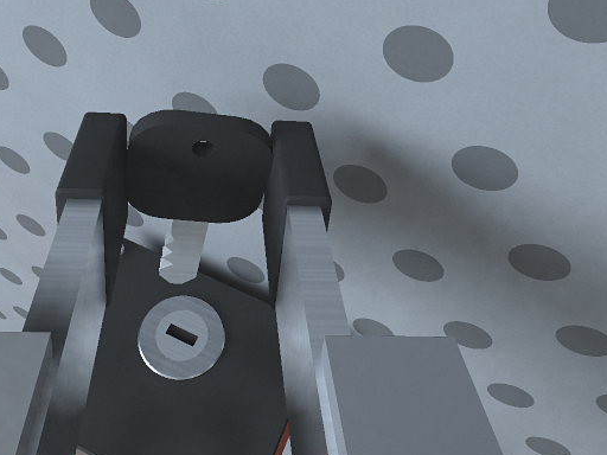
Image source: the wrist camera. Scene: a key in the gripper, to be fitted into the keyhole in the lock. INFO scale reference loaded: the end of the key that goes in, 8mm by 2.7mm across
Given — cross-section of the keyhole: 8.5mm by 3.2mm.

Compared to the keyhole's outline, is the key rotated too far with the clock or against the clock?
against
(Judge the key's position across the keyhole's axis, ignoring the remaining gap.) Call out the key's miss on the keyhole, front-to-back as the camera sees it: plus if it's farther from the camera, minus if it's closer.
-3 mm
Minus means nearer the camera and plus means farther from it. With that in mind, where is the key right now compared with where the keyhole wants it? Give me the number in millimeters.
-3 mm
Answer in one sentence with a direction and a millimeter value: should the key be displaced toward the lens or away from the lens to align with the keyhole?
It should be displaced 3 mm away from the lens.
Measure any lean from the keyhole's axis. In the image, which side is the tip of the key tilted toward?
Left
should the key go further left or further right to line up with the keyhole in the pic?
further right
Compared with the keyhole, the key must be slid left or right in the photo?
Right
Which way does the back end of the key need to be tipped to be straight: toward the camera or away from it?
The back end needs to be tipped toward the camera.
